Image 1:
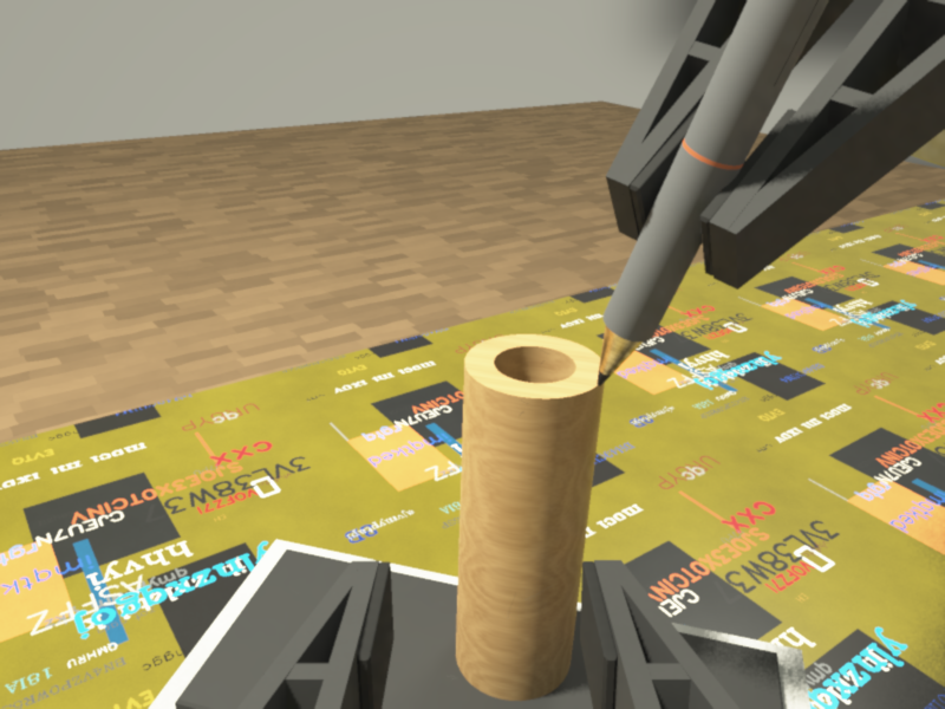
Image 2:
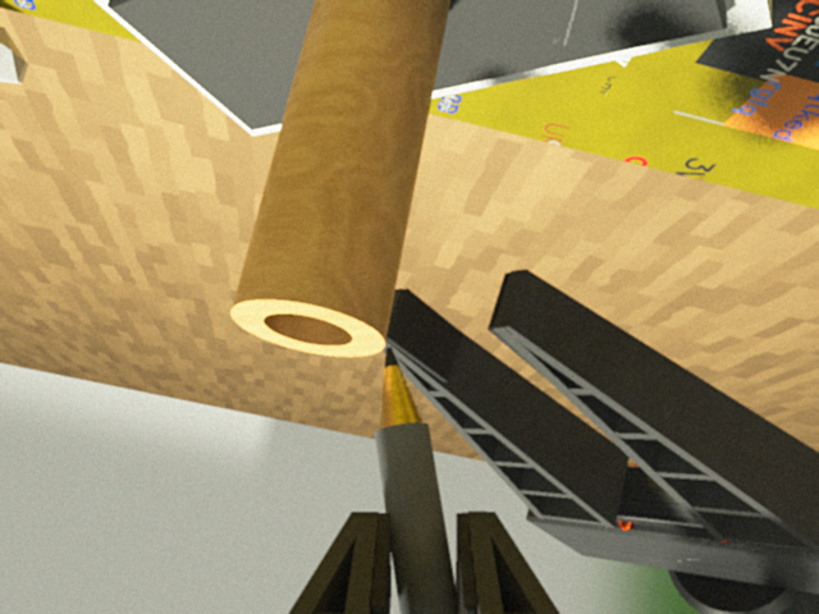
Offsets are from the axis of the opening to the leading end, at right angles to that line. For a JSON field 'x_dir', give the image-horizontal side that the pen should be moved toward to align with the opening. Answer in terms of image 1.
left
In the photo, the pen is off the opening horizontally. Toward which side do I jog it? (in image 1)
The left side
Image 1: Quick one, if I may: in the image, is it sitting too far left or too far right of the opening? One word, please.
right
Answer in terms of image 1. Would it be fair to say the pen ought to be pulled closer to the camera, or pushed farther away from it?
pushed
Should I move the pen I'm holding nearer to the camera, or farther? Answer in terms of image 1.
I should move it farther.
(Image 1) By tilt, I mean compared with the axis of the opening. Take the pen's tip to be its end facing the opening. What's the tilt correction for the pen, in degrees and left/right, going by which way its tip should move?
15° right
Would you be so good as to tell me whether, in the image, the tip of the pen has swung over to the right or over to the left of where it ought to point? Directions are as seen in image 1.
It has swung 15° over to the left.
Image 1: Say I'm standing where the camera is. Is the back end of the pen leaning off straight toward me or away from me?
Toward
